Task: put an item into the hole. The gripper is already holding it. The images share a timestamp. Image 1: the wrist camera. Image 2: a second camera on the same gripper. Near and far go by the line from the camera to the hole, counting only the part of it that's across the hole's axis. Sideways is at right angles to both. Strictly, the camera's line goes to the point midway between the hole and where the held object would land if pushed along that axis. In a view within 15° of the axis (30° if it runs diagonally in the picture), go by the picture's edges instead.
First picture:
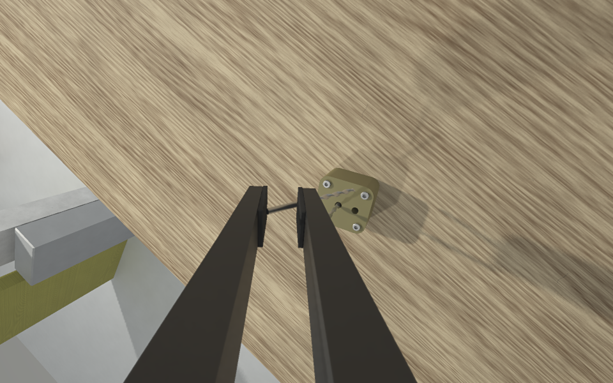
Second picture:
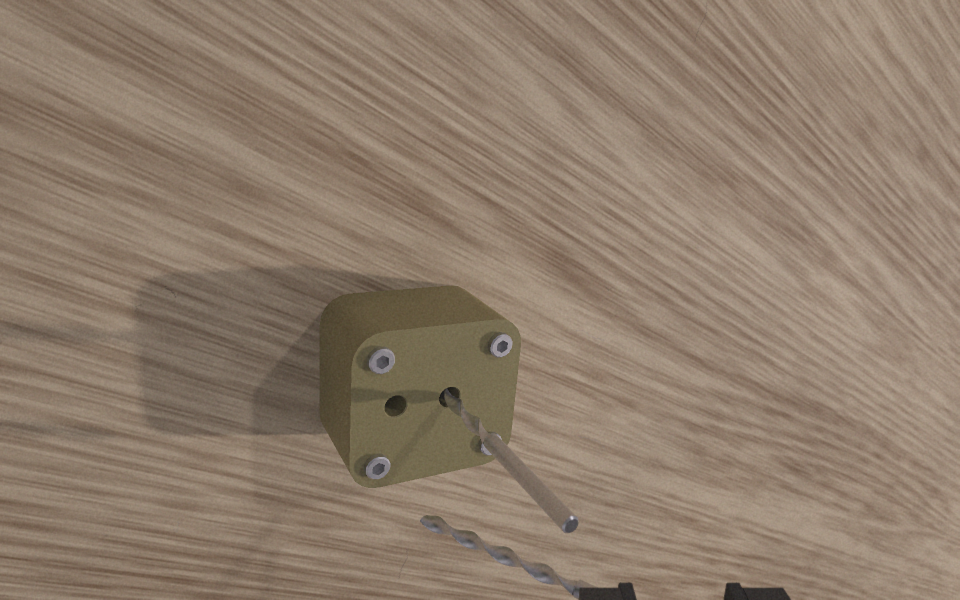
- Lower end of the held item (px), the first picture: (353, 189)
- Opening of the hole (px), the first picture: (355, 210)
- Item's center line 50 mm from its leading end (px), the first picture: (281, 207)
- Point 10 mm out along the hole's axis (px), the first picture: (351, 216)
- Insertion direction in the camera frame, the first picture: [0.40, -0.32, 0.86]
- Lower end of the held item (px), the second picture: (424, 518)
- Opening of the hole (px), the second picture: (395, 406)
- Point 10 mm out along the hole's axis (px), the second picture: (415, 431)
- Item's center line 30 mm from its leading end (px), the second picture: (565, 582)
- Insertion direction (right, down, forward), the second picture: [-0.46, -0.33, 0.83]
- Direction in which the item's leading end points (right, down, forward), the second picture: [-0.84, -0.20, 0.51]
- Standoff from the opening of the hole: 11.9 mm
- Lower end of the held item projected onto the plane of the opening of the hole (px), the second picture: (401, 484)
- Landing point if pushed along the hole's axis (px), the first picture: (358, 184)
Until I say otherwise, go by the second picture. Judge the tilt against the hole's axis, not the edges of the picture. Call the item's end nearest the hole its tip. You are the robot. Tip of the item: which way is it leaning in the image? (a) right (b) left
b
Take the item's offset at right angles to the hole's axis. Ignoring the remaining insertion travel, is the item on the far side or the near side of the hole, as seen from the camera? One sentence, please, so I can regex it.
It is on the far side.
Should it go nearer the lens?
Yes
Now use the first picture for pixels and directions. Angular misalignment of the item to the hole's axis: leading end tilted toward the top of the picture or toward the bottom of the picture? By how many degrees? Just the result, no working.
Down, 2°
